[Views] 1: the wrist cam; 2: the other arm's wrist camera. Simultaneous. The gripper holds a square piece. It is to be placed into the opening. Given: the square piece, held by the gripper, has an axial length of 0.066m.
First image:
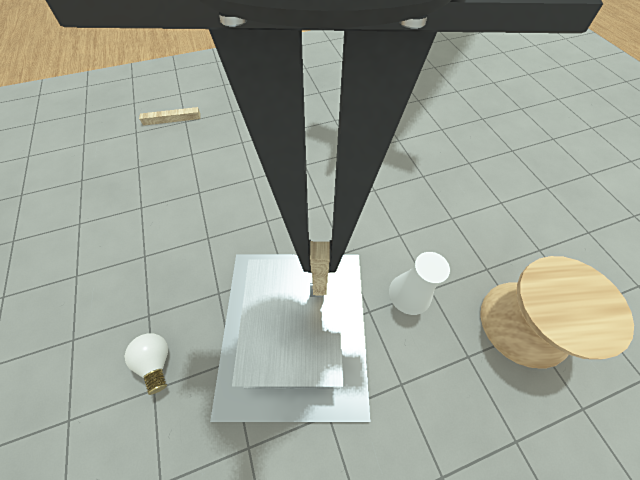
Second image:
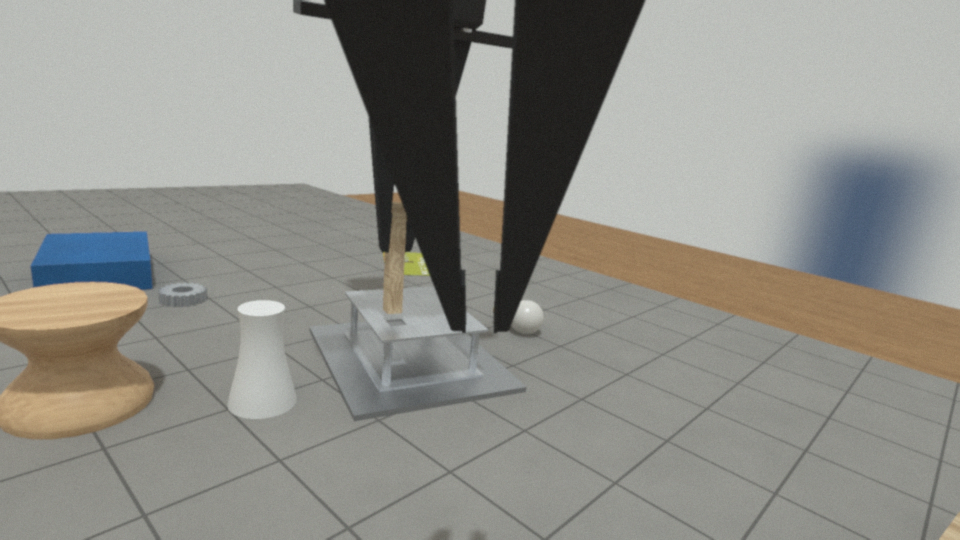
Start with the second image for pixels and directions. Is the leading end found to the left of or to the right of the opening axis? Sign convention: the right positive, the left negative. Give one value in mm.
-2.8
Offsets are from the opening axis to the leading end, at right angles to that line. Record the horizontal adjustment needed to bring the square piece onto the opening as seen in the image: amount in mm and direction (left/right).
2.8 mm right
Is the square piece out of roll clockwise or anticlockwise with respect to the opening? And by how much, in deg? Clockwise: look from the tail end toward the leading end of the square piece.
1 degree clockwise
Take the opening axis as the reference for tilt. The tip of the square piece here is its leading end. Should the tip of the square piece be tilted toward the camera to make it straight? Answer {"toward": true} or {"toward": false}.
{"toward": false}
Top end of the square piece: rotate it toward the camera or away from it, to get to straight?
Toward
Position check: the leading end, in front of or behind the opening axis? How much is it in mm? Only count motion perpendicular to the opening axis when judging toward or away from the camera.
0.6 mm behind
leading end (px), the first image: [320, 288]
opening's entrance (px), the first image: [316, 289]
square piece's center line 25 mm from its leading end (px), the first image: [320, 276]
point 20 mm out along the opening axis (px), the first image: [316, 279]
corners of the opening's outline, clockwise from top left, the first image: [309, 283], [323, 283], [323, 296], [309, 296]
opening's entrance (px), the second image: [396, 322]
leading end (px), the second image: [392, 311]
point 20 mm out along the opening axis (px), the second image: [398, 291]
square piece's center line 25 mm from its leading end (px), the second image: [394, 271]
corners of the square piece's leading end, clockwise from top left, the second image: [382, 309], [397, 308], [402, 313], [387, 314]
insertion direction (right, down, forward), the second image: [-0.10, 0.96, 0.28]
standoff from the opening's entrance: 6.8 mm
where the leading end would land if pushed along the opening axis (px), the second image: [391, 321]
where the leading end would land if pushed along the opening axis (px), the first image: [320, 291]
